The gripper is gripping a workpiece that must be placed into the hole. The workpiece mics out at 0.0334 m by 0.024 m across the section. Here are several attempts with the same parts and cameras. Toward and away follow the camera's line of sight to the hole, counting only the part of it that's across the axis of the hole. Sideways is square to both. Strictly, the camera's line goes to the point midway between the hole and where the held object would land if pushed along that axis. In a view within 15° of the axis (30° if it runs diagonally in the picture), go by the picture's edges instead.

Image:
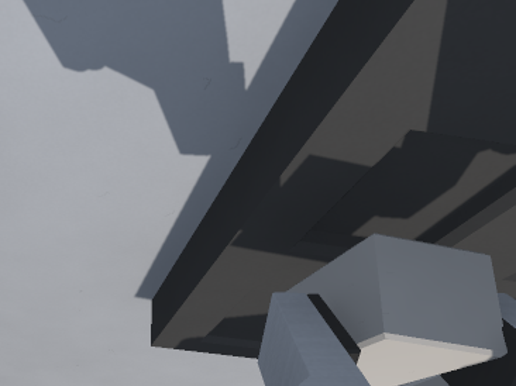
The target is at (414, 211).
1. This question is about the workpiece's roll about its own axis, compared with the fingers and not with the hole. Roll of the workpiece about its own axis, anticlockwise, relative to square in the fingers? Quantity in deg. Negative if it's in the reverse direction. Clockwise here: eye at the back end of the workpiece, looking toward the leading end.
-11

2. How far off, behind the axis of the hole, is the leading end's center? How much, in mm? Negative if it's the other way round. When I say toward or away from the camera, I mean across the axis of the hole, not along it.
2.3

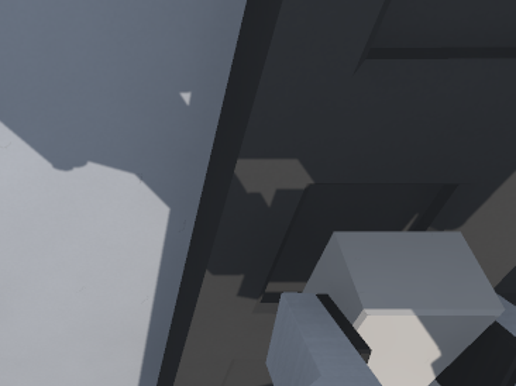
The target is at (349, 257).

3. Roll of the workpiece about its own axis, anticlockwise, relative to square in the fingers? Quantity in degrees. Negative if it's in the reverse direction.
0

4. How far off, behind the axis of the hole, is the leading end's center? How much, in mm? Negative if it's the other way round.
0.0

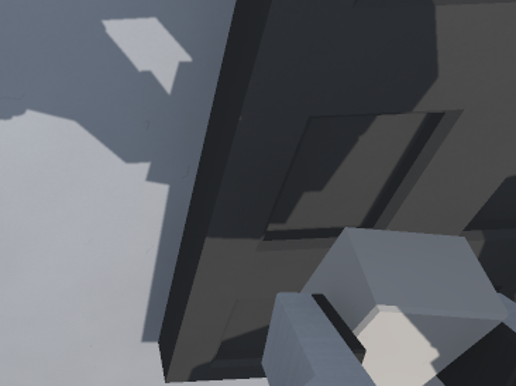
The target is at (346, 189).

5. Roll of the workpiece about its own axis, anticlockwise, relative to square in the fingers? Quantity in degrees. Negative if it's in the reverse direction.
-6

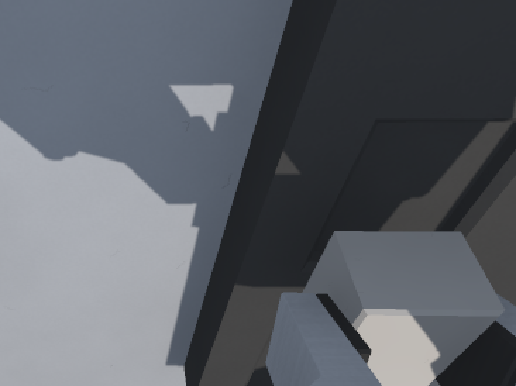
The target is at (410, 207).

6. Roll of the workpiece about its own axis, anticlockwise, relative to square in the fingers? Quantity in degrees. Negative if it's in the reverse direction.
0

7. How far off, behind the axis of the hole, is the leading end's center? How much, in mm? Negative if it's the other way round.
3.3

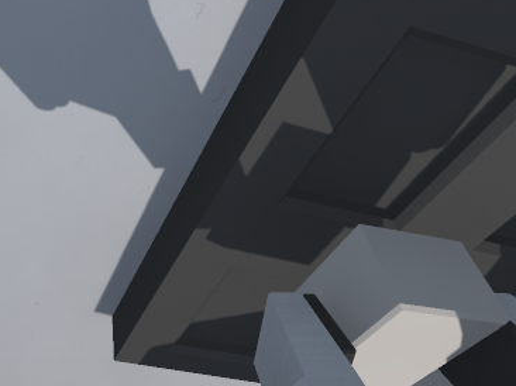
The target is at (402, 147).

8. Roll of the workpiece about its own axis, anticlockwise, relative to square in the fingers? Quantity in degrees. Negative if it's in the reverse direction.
-16

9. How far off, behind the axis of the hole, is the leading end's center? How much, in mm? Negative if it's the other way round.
11.7

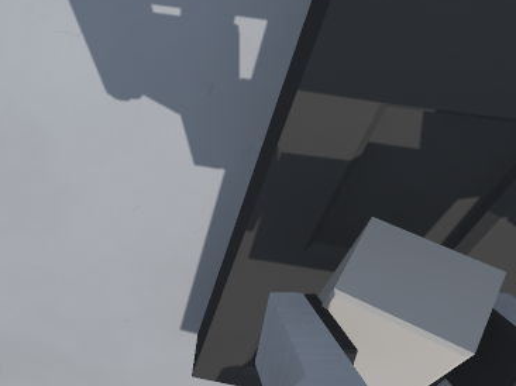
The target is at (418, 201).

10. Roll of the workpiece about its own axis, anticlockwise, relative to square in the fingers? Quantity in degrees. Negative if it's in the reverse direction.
3

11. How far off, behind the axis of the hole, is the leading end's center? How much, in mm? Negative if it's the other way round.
9.3

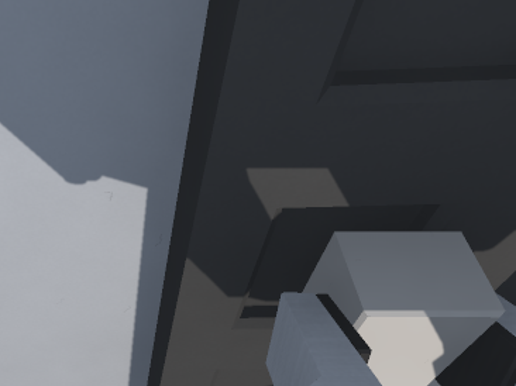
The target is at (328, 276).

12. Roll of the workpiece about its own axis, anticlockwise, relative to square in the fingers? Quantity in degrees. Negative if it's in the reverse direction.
0

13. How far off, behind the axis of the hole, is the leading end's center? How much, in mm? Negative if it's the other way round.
5.0

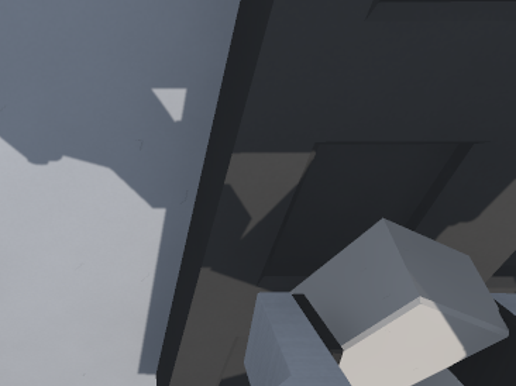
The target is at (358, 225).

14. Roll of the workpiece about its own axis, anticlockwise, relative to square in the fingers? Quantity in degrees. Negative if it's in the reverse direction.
-26

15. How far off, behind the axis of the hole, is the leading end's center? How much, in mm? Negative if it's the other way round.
6.4
